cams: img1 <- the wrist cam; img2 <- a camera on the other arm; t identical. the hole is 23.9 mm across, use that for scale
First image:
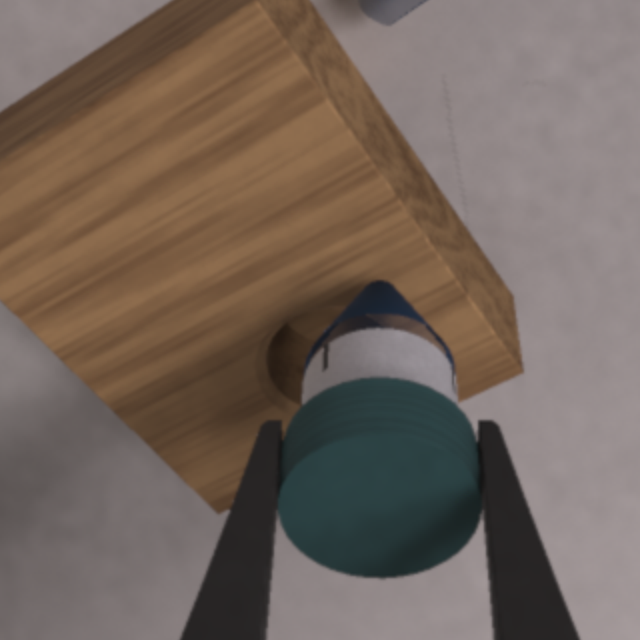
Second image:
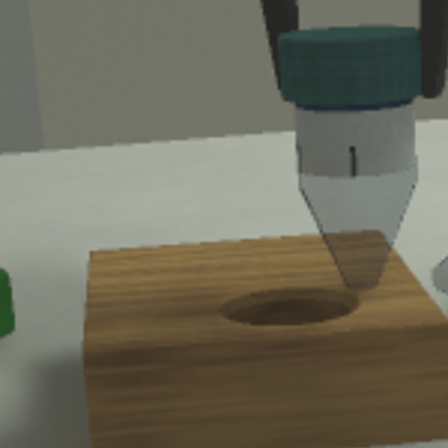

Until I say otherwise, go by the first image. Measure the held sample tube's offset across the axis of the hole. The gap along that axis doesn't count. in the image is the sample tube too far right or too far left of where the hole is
too far right

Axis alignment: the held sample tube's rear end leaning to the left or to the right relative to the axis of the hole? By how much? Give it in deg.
0°

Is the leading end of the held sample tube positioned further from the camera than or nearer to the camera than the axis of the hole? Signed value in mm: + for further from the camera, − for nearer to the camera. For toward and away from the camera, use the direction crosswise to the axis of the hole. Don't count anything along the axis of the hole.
-16.5

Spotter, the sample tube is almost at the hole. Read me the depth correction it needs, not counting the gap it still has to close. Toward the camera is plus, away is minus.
-16.5 mm

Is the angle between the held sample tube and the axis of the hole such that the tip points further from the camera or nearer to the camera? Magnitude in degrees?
0°
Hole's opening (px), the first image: (333, 369)
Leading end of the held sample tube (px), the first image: (379, 294)
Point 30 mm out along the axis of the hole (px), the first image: (327, 489)
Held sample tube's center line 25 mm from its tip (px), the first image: (379, 390)
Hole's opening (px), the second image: (290, 306)
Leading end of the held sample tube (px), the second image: (362, 287)
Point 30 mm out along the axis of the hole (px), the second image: (281, 153)
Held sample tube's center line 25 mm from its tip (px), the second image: (356, 164)
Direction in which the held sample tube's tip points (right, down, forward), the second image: [0.04, 0.95, 0.30]
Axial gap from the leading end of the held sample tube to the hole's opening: 0.1 mm
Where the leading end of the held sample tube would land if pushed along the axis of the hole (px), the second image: (362, 288)
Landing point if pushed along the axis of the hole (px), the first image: (379, 293)

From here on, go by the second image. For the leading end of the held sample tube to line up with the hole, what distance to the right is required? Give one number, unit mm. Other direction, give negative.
-14.4
